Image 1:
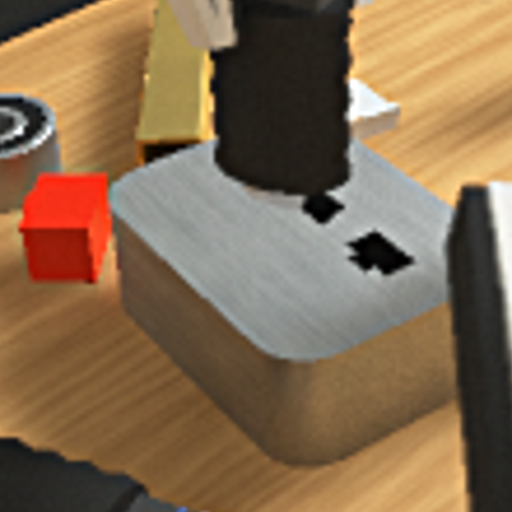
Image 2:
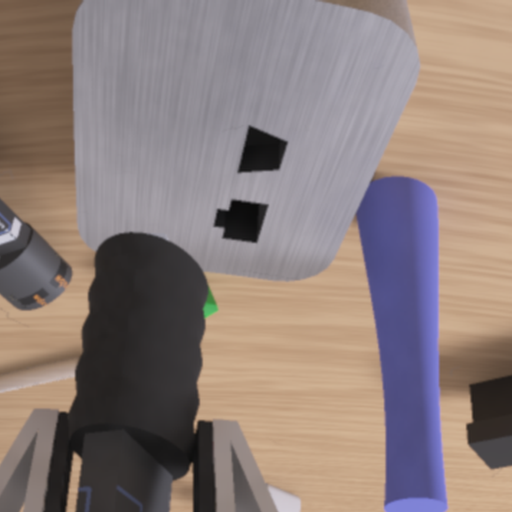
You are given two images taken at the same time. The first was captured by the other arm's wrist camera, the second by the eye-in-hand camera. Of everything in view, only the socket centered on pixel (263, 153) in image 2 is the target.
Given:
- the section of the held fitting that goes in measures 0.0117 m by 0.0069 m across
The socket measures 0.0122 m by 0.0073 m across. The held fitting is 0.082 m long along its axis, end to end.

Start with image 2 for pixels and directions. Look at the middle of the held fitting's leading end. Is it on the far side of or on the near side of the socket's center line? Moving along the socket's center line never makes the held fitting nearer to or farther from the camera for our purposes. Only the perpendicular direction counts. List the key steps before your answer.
Image 2: tip at [156, 245], socket at [263, 153]
Image 1: tip at [283, 198], socket at [319, 204]
Let g be the gap along the axis, d the offset away from image 2's camera, and s the offset to the right in image 2
s ≈ -16.8 mm
In image 2 it looks 16.8 mm out along the axis: 0.68 g + 0.73 d + 0.07 s = 16.8
In image 1 it looks 1.3 mm out along the axis: 0.82 g - 0.45 d + 0.36 s = 1.3
Solving: g = 14.9 mm, d = 10.8 mm
Answer: Far side

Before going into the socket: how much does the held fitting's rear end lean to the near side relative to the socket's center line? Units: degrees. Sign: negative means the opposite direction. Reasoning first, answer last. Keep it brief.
If it were straight, the held fitting would be seen about 51° from end-on
It's seen about 51° from end-on
Its rear end leans 51 - 51 = 0°
Answer: 0

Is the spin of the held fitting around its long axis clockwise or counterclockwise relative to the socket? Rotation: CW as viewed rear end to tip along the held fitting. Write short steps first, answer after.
Across its tip, its midline runs from [143, 247] to [170, 242]
Matched to the socket, that would run from [142, 243] to [171, 246]
So it's rolled about 26° counterclockwise
Answer: Counterclockwise

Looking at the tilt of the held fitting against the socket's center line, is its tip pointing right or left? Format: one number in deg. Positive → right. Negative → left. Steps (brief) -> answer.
Tip at [156, 245]
30 mm back along its center line: [138, 396]
If it were straight, that would be at [137, 396]
The difference has a component of 1.0 px right
At about 6.44 px/mm, that's 1.0 / 6.44 = 0.2 mm
Its rear end leans asin(0.2 / 30) = 0° that way
Answer: 0

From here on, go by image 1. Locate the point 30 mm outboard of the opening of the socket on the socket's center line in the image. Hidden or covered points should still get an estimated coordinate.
[317, 69]

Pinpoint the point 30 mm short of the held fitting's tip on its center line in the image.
[278, 47]

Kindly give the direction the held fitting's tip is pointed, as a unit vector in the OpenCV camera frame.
[-0.01, 0.75, 0.66]

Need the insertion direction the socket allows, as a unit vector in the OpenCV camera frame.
[-0.01, 0.75, 0.66]

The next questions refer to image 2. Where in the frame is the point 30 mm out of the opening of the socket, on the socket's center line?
[257, 287]

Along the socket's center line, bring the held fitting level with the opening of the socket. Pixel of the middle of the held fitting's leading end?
[165, 185]

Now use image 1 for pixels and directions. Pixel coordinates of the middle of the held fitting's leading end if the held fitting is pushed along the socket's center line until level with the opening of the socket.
[285, 265]

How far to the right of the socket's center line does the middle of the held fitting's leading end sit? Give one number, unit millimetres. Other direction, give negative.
-6.6
